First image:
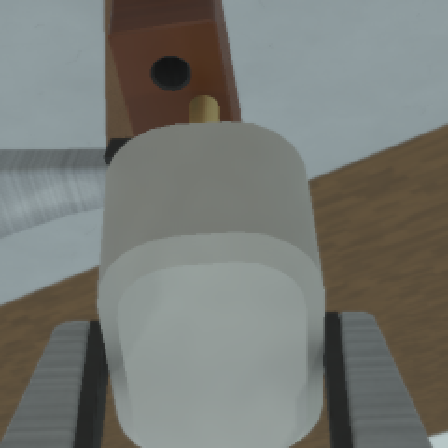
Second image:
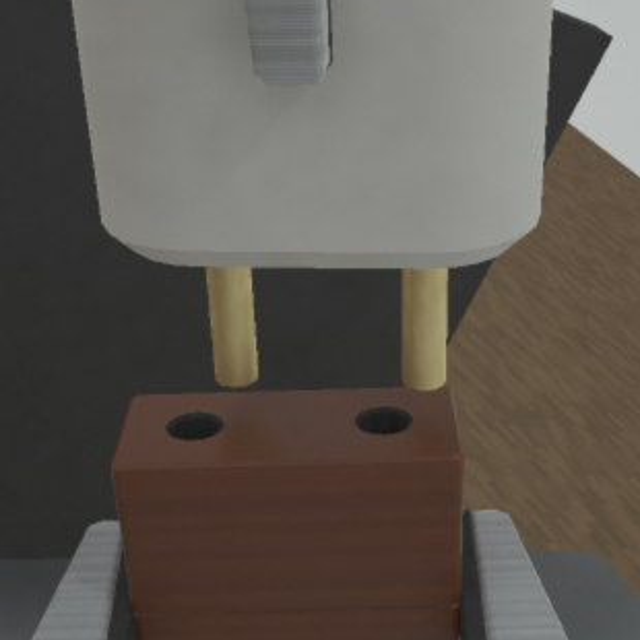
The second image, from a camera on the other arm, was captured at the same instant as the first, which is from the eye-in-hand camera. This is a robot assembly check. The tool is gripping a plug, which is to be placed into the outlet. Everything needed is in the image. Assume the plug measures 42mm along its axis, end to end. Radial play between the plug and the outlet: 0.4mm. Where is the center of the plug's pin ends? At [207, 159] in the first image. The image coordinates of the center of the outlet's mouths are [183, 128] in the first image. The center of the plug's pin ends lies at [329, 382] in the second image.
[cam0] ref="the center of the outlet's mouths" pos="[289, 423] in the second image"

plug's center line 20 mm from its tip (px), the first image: [211, 249]
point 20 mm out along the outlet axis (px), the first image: [184, 214]
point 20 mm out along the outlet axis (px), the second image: [277, 233]
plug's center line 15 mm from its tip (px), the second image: [324, 241]
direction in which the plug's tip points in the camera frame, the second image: [0.02, 0.86, 0.52]
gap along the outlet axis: 3 mm
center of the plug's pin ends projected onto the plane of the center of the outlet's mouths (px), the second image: [330, 408]
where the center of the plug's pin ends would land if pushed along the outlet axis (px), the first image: [207, 148]
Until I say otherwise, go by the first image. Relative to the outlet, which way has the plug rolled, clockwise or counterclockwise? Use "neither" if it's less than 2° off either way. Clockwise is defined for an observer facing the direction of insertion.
clockwise
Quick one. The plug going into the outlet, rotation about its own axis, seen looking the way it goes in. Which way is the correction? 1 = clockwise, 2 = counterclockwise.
2
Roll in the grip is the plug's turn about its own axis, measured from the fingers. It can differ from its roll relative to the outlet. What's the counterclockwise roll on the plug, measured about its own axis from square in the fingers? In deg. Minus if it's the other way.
0.0
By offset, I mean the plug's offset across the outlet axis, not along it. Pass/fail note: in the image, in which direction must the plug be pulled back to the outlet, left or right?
Left
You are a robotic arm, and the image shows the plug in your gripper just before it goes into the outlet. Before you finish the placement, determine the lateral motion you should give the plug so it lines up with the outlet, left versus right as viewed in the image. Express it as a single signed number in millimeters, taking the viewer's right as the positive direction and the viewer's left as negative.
-4 mm
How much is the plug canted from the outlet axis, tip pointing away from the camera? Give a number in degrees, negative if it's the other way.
-0.1
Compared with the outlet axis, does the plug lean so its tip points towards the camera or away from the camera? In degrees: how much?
0.1° towards
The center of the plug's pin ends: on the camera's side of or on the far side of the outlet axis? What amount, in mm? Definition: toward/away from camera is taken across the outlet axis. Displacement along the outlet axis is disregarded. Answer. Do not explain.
4 mm to the far side
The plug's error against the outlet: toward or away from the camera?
Away
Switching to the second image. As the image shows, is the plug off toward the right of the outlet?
Yes
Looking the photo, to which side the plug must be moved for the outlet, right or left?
Left
